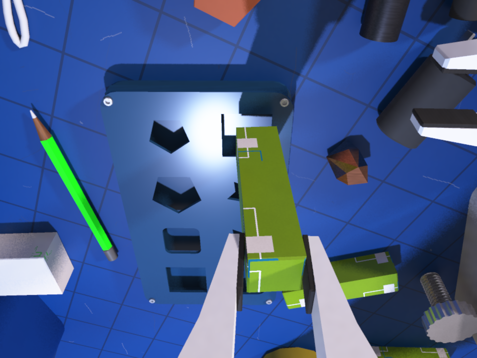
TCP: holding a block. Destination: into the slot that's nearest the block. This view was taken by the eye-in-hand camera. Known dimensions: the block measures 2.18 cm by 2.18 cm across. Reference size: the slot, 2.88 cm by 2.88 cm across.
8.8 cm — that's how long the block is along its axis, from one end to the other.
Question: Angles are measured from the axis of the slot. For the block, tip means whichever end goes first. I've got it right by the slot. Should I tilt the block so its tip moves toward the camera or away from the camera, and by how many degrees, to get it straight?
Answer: Tip away from the camera, 4°
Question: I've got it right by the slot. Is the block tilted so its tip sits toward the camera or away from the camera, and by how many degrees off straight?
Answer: Tip toward the camera, 4°
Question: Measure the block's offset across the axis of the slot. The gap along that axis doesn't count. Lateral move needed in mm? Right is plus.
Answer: -5.1 mm
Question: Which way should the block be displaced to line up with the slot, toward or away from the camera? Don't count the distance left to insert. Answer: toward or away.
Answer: away
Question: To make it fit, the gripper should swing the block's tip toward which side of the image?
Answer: Right
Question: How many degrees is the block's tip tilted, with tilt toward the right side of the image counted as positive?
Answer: -4°
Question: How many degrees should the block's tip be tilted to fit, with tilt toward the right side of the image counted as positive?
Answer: 4°
